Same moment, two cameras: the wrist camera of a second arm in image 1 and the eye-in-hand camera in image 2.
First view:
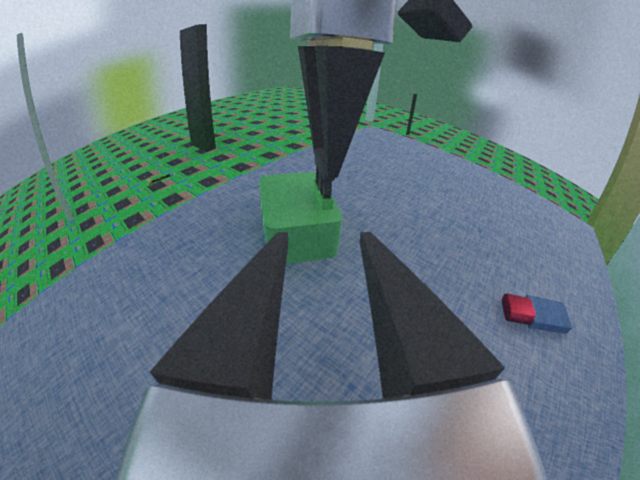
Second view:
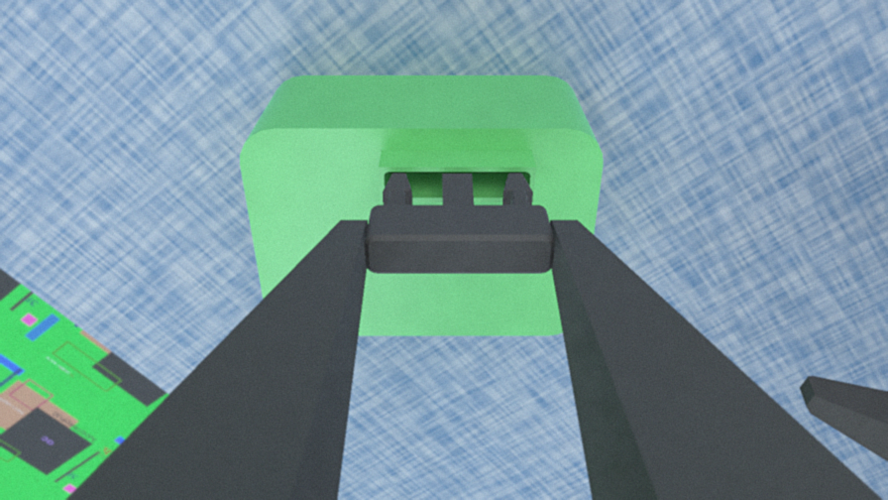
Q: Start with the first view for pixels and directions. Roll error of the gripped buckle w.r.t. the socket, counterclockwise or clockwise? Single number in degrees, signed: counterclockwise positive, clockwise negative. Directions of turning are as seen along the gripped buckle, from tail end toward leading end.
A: 0.0
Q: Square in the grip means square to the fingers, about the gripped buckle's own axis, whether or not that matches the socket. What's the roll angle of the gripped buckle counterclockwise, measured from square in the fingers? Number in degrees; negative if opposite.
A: 0.0
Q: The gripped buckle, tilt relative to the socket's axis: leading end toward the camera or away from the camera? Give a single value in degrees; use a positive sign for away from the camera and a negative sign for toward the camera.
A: 0.0
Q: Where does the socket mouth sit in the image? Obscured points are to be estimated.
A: (322, 189)
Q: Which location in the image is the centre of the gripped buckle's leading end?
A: (322, 189)
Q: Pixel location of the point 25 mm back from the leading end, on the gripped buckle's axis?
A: (324, 165)
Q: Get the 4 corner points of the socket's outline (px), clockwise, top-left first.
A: (314, 180), (321, 179), (331, 199), (323, 199)
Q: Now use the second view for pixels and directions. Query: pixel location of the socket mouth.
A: (457, 184)
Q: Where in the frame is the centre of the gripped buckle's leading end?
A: (457, 185)
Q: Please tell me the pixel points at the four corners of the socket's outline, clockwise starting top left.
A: (383, 171), (530, 171), (528, 197), (384, 197)
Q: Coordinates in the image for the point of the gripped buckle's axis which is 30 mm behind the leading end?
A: (459, 247)
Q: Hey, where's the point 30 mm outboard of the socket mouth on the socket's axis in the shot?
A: (459, 247)
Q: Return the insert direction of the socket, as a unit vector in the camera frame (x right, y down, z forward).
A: [0.00, -0.53, 0.85]
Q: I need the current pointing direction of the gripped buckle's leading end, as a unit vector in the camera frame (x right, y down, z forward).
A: [0.00, -0.53, 0.85]
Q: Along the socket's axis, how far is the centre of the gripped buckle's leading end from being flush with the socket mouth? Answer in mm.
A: 0 mm
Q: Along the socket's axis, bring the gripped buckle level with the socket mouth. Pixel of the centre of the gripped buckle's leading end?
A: (457, 184)
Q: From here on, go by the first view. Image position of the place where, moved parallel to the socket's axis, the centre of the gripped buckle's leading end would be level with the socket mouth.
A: (322, 189)
